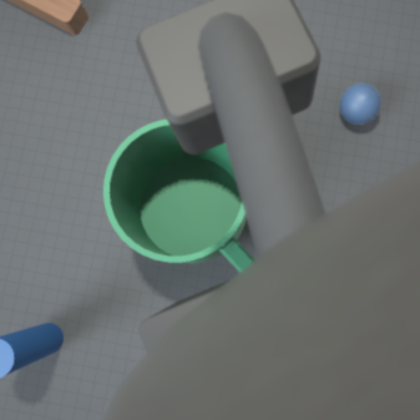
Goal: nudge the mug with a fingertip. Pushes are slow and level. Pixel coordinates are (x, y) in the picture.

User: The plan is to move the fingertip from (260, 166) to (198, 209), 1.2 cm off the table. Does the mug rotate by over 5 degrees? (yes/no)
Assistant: no
